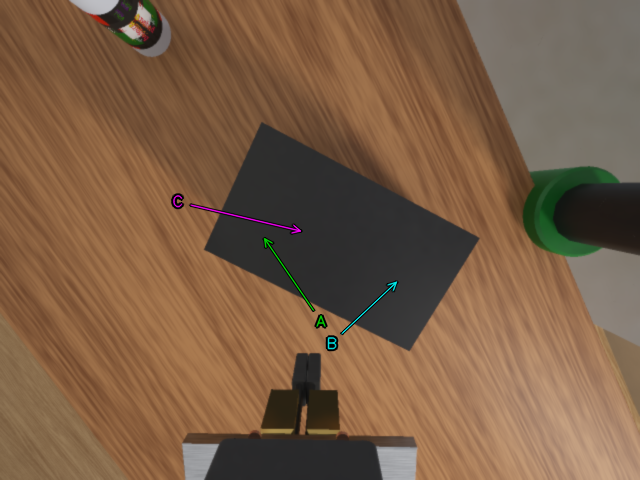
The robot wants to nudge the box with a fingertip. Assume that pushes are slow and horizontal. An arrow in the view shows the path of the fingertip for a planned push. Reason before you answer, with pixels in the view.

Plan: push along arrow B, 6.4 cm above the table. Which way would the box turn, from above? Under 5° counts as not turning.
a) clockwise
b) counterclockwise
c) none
Center of mass: [337, 234]
Path: [341, 333] to [396, 282]
Looking along the push, its line passes 6.5 cm right of the center of mass.
Pushing on the right turns it counterclockwise.
Answer: b
